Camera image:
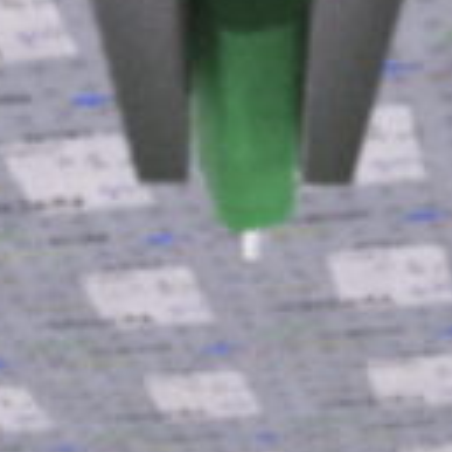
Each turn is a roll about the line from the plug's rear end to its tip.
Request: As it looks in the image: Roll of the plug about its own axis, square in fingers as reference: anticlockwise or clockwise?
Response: Anticlockwise
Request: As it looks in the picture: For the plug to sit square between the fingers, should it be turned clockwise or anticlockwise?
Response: Clockwise
